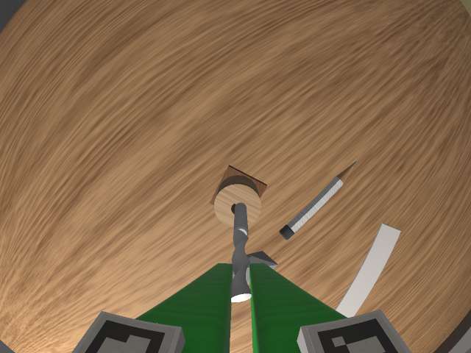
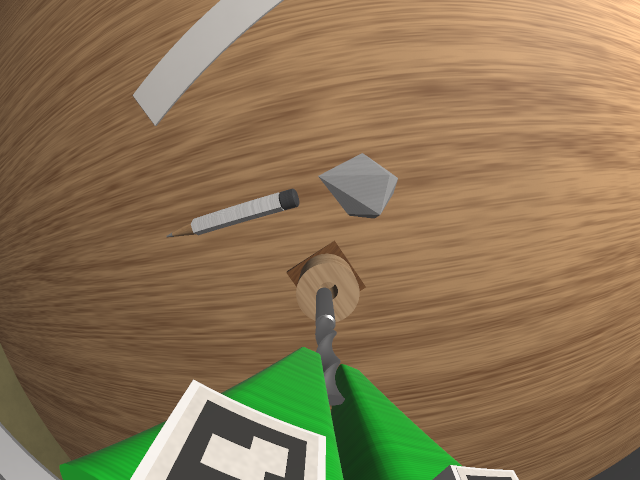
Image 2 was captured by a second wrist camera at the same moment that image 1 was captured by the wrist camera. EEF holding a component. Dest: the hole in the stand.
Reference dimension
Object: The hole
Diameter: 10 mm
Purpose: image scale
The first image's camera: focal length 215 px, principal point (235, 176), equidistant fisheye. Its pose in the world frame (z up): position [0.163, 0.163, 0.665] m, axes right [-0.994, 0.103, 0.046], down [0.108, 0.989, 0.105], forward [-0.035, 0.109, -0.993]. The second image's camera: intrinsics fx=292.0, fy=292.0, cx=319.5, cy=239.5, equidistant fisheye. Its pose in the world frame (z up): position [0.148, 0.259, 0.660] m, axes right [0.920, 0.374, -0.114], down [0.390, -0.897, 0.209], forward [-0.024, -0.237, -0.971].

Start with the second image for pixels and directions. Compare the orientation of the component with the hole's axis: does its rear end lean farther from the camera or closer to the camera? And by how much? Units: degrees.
0 degrees
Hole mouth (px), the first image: (238, 208)
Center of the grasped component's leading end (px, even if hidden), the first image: (240, 207)
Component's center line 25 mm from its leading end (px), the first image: (240, 223)
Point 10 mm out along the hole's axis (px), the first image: (238, 214)
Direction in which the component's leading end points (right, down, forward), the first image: [0.02, -0.23, 0.97]
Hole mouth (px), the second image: (328, 291)
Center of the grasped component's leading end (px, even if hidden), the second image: (323, 294)
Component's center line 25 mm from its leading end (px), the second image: (324, 312)
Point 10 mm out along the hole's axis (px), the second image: (329, 297)
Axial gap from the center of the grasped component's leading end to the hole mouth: 2.2 mm
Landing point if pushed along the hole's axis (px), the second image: (323, 293)
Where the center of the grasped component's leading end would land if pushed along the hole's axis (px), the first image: (240, 206)
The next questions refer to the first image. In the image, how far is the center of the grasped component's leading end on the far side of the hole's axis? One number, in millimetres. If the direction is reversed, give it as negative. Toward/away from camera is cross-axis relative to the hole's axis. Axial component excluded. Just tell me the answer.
-1.9
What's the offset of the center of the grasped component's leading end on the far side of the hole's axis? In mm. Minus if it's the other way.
-1.9
